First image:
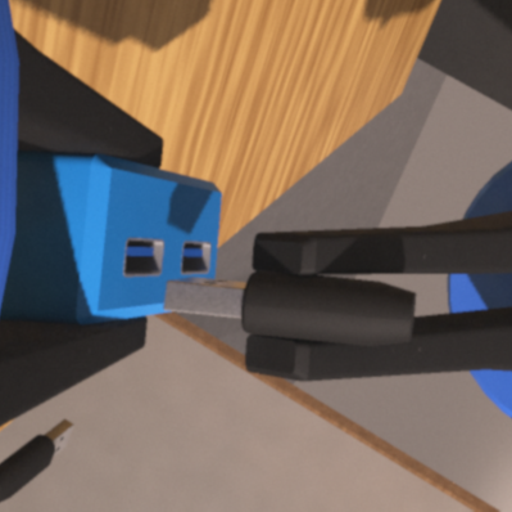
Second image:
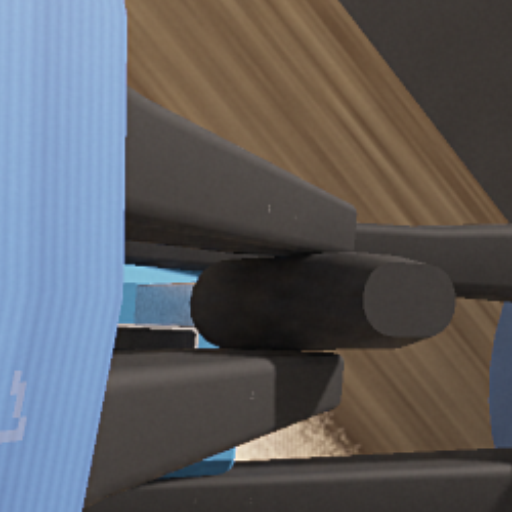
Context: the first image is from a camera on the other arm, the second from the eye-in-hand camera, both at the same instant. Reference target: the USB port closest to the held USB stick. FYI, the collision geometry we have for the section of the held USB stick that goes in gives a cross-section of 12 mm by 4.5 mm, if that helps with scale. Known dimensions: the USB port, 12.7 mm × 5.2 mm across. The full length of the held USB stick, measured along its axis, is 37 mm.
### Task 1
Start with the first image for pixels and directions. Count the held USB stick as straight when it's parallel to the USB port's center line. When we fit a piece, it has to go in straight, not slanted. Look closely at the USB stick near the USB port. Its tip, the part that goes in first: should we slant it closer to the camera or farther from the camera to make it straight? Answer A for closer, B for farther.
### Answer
B
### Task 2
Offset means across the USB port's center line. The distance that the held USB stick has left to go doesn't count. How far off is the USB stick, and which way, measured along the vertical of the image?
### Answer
5.2 mm toward the bottom
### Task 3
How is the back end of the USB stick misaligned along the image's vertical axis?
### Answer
Tilted down
